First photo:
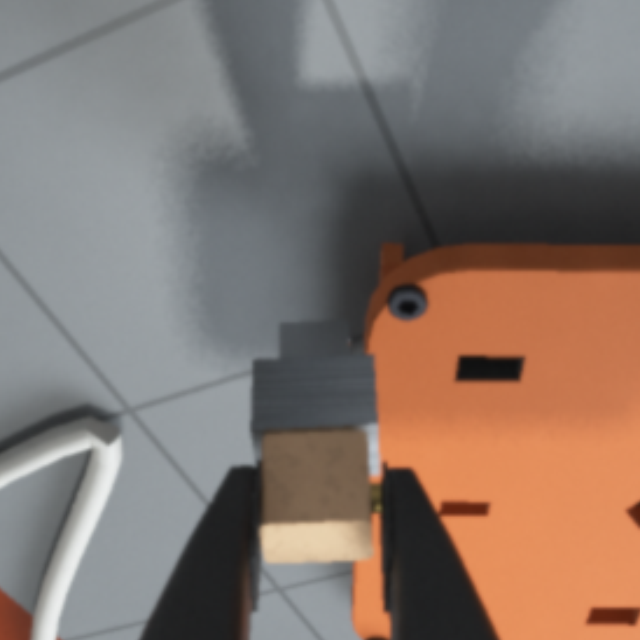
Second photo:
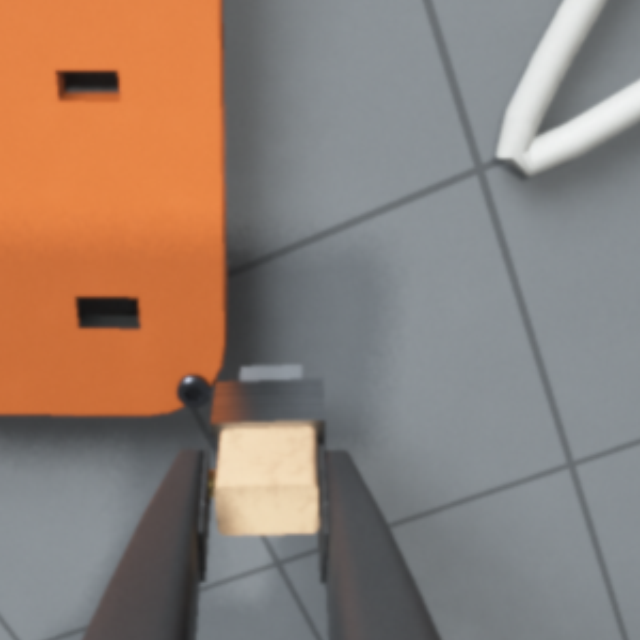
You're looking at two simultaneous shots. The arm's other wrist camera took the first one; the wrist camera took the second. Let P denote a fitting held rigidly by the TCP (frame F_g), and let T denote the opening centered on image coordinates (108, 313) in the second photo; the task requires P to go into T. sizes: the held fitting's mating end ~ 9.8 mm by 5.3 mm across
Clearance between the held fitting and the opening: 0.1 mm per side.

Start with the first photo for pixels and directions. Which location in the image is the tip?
(314, 334)

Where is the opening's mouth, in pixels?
(489, 368)

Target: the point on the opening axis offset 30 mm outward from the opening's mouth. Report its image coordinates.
(507, 527)

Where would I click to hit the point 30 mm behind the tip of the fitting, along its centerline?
(316, 500)

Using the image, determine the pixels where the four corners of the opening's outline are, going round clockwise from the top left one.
(458, 355), (525, 355), (520, 382), (454, 381)

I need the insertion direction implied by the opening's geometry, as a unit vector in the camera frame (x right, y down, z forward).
[0.01, -0.81, 0.59]

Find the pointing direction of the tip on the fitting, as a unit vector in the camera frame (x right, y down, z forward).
[-0.01, -0.81, 0.59]

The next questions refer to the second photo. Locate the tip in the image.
(272, 379)

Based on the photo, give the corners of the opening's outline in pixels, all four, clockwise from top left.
(75, 296), (138, 297), (140, 329), (78, 328)

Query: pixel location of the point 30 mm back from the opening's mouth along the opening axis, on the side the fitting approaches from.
(79, 406)

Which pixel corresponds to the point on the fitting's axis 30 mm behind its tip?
(268, 482)

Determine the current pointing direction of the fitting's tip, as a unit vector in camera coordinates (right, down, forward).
[0.03, -0.58, 0.81]

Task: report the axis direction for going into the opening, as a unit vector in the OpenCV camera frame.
[0.01, -0.59, 0.81]

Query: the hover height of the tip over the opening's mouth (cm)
0.34 cm

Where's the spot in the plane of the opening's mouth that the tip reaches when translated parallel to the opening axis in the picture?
(272, 369)

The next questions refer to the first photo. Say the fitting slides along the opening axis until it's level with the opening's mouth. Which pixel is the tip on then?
(315, 318)

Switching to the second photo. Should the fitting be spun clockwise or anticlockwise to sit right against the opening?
clockwise

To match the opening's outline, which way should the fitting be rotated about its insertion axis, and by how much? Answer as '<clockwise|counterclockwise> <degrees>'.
clockwise 3.4

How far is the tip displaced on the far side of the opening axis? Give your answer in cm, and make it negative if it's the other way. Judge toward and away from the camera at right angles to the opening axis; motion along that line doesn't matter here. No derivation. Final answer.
+0.55

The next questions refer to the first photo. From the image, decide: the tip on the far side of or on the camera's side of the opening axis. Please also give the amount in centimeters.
camera's side, 1.25 cm

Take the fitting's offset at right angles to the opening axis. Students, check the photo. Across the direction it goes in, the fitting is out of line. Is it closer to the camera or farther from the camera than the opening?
Closer

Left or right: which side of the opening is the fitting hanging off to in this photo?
left

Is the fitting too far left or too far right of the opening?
left
